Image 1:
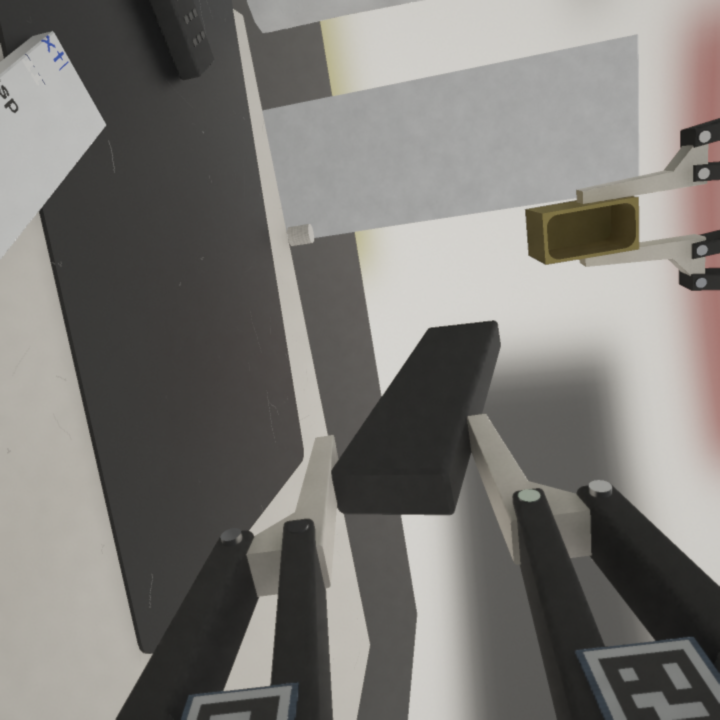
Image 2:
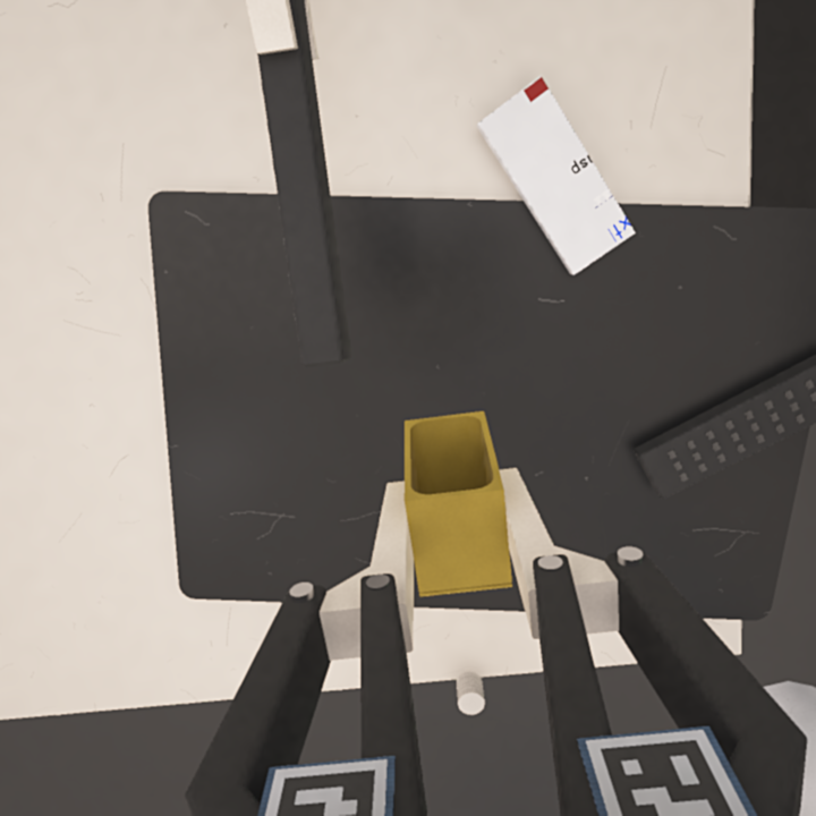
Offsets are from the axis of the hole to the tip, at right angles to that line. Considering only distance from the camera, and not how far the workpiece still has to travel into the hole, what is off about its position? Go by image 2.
It is too far from the camera

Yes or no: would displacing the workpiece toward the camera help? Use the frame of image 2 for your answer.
Yes

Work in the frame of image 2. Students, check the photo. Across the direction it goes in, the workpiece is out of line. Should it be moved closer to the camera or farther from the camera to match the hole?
Closer

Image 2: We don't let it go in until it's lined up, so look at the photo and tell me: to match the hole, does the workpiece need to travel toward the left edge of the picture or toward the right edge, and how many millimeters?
Toward the right edge, 31 mm

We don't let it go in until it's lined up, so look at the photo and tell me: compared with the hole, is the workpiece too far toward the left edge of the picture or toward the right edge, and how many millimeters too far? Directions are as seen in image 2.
Toward the left edge, 31 mm

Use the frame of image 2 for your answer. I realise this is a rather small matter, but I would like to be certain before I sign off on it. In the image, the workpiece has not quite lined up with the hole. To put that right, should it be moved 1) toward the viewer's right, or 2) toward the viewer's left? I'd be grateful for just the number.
1

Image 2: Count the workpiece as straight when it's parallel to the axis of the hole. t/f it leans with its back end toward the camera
false

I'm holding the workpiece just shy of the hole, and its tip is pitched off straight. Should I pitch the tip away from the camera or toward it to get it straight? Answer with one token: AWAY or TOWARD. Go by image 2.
AWAY

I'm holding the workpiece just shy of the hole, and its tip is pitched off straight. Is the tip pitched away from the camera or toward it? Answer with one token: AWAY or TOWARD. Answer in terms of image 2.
TOWARD
